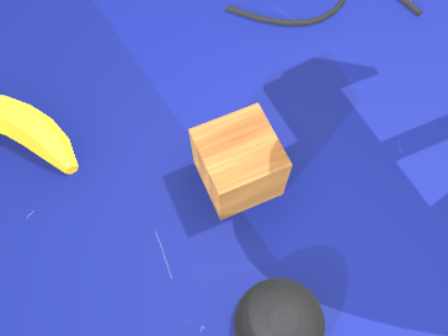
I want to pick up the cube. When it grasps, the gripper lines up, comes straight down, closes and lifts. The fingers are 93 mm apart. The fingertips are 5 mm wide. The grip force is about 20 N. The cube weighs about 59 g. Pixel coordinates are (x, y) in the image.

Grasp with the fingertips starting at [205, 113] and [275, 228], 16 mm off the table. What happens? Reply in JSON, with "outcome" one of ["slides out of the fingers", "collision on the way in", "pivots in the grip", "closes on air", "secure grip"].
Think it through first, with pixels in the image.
Way in: clear.
The fingers overlap it by 30 mm from their tips.
Width at the pads: 46 mm
Once gripped, the pads press on it about 5° from head-on.
Weight: about 59 g
Center of mass: [238, 163], 1 mm horizontally from the middle of where it's gripped
The pads can hold that.
Answer: {"outcome": "secure grip"}
